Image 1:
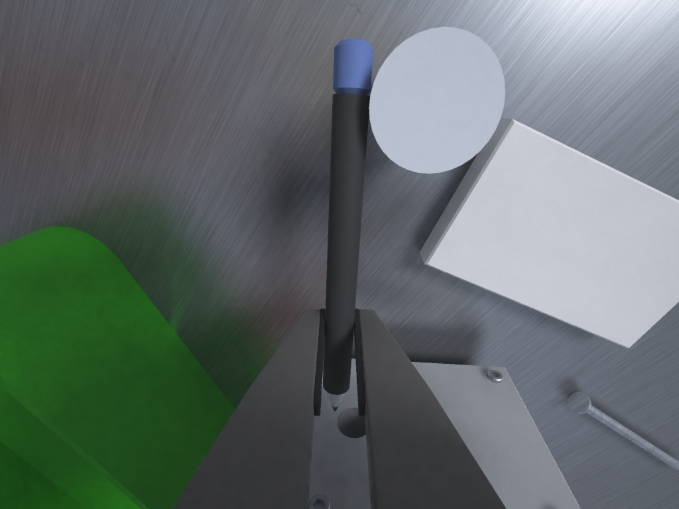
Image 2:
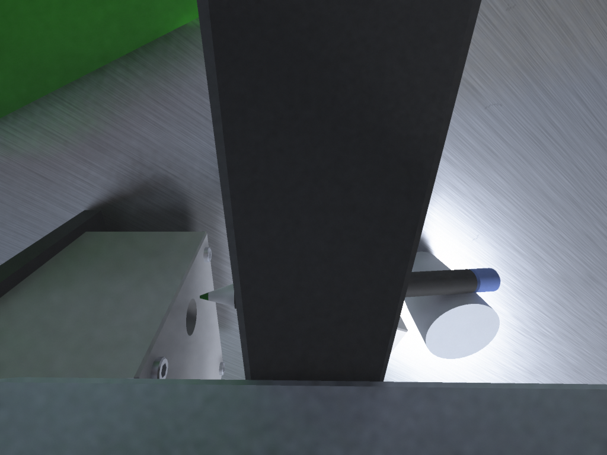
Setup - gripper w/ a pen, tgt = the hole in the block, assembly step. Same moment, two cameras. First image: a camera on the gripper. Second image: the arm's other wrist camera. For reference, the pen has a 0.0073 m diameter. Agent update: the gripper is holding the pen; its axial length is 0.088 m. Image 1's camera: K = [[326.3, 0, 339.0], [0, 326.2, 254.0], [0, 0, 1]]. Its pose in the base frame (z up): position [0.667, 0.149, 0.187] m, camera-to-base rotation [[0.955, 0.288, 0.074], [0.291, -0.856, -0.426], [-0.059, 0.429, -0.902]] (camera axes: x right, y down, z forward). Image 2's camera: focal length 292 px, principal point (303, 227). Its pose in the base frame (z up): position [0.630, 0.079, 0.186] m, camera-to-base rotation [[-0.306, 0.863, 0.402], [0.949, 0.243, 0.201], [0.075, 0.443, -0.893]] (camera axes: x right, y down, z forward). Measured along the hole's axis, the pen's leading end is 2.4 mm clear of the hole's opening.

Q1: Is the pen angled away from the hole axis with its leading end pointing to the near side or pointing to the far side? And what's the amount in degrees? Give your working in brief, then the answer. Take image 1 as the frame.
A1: Leading end at (335, 410)
50 mm back along its center line: (343, 239)
If it were straight, that would be at (338, 246)
The difference has a component of 7.9 px to the far side
At about 1.83 px/mm, that's 7.9 / 1.83 = 4.3 mm
Its back end leans asin(4.3 / 50) = 5° that way, so its leading end points to the near side
Answer: near side, 5°
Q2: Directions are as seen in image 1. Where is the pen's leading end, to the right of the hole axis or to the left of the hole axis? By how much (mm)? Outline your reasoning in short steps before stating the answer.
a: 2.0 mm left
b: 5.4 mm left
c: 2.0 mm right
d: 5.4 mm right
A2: Leading end at (335, 410), hole at (353, 422)
Gap along the axis ≈ 2.4 mm
Pushed straight in, it lands at (334, 416)
Its miss has a component of 19.3 px left
Scale that way ≈ 3.58 px/mm
Offset = 19.3 / 3.58 = 5.4 mm
Answer: b
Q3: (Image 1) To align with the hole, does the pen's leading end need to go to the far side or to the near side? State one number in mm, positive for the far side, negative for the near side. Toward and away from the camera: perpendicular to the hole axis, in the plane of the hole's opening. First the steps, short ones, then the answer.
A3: Image 1: leading end at (335, 410), hole at (353, 422)
Image 2: leading end at (199, 296), hole at (191, 316)
Let g be the gap along the axis, d the offset away from image 1's camera, and s the offset to the right in image 1
s ≈ -5.4 mm
In image 1 it looks 2.5 mm out along the axis: 0.61 g + 0.79 d + 0.03 s = 2.5
In image 2 it looks 1.6 mm out along the axis: 0.96 g + 0.19 d + 0.18 s = 1.6
Solving: g = 2.4 mm, d = 1.5 mm
Answer: -1.5
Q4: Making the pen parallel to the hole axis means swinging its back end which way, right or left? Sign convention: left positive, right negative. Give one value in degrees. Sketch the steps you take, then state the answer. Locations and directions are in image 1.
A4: Leading end at (335, 410)
50 mm back along its center line: (343, 239)
If it were straight, that would be at (338, 246)
The difference has a component of 4.6 px right
At about 4.57 px/mm, that's 4.6 / 4.57 = 1.0 mm
Its back end leans asin(1.0 / 50) = 1° that way, so its leading end points left
Answer: 1
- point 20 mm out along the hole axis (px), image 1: (357, 367)
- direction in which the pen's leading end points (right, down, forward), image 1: [-0.04, 0.94, 0.35]
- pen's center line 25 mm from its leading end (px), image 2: (294, 291)
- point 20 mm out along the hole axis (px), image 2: (267, 314)
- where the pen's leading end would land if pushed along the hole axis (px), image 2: (190, 297)
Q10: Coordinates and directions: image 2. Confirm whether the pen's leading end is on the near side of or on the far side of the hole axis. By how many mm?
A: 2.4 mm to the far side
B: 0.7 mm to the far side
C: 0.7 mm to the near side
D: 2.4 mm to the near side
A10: D
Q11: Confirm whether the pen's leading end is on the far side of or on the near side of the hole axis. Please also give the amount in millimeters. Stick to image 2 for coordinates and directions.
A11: near side, 2.4 mm
